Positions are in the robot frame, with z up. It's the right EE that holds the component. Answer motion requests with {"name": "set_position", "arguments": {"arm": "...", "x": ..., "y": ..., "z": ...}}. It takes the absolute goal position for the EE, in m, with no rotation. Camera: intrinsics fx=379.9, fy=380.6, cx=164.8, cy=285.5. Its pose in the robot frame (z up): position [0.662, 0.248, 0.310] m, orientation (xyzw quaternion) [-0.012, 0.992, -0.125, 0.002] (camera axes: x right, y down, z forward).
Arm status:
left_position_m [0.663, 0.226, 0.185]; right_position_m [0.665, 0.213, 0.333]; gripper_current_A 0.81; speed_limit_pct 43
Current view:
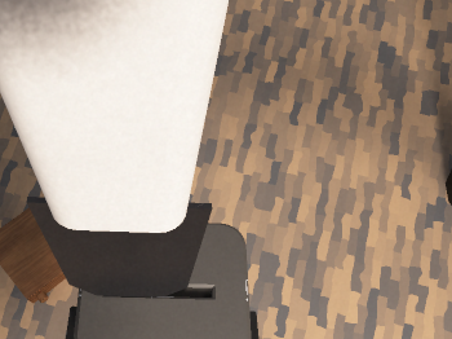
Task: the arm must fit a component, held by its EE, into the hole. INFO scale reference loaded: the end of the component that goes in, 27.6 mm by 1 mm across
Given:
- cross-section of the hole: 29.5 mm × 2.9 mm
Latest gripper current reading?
0.81 A
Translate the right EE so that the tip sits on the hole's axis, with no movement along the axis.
{"name": "set_position", "arguments": {"arm": "right", "x": 0.658, "y": 0.209, "z": 0.333}}
